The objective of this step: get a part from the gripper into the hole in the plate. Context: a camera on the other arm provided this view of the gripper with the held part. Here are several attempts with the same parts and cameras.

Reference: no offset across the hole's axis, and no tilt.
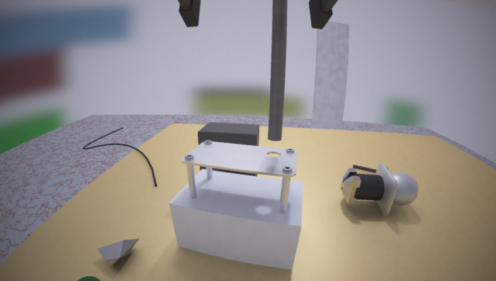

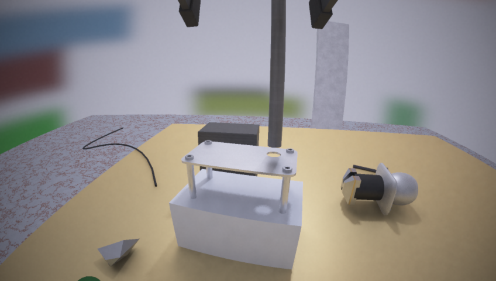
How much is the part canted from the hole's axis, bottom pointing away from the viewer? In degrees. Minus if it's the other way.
-1.2

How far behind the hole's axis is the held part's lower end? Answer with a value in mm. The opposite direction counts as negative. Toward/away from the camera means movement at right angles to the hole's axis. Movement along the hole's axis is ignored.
-1.7

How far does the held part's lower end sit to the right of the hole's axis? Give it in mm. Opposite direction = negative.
+0.2
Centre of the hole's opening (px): (273, 154)
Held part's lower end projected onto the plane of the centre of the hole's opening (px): (273, 155)

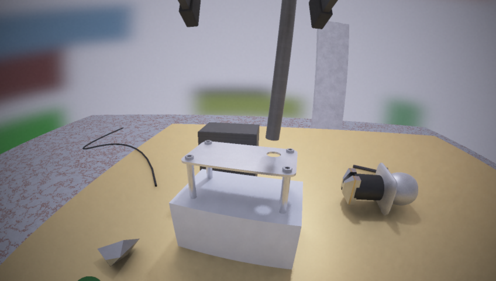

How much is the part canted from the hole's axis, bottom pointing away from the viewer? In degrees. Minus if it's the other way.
+0.4

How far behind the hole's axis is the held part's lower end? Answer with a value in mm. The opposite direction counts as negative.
+1.1

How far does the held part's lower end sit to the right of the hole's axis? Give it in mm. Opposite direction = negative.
-1.7
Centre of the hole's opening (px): (273, 154)
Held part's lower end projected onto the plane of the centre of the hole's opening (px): (271, 153)

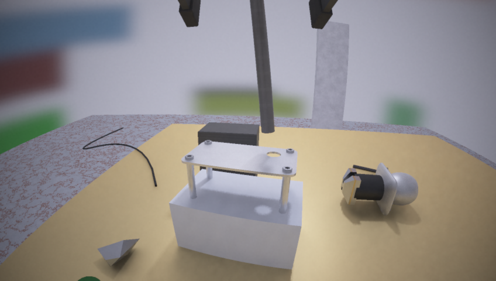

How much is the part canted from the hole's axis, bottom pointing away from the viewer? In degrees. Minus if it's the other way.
-0.4

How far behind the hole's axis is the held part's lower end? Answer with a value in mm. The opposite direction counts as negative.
+7.0

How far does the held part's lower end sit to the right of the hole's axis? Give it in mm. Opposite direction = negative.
-4.8
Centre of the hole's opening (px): (273, 154)
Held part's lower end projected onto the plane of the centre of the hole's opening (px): (267, 150)

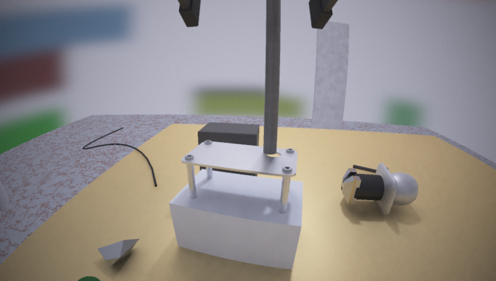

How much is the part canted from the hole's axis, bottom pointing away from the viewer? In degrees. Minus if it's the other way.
0.0

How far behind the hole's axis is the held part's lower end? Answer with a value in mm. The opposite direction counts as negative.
+2.9

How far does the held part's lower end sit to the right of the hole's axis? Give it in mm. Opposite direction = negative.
-2.8
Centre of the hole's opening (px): (273, 154)
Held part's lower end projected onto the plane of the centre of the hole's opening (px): (269, 152)

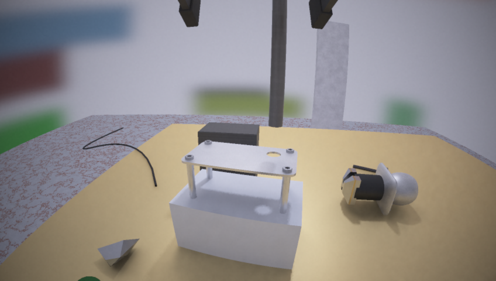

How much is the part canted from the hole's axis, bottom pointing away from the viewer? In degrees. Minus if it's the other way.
+0.2

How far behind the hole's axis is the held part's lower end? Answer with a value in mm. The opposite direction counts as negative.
-0.1

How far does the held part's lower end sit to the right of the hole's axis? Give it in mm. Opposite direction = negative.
0.0
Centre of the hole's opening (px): (273, 154)
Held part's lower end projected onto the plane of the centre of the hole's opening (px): (273, 154)

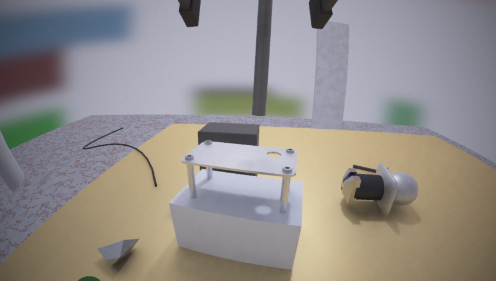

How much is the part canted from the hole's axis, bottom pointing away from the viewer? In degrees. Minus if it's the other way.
-1.4

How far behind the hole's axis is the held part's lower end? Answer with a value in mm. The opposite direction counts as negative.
+5.5

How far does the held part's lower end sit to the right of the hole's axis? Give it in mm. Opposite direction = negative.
-11.7
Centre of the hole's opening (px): (273, 154)
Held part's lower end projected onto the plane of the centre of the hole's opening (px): (257, 150)

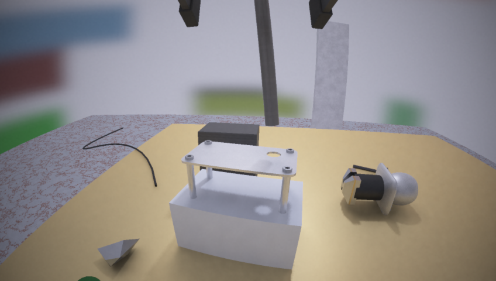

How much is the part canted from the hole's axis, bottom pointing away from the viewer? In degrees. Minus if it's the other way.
-0.7

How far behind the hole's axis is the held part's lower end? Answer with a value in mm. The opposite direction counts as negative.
+2.4

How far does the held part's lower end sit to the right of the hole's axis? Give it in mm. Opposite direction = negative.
-2.2
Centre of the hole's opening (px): (273, 154)
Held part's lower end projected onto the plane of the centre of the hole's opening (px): (270, 152)
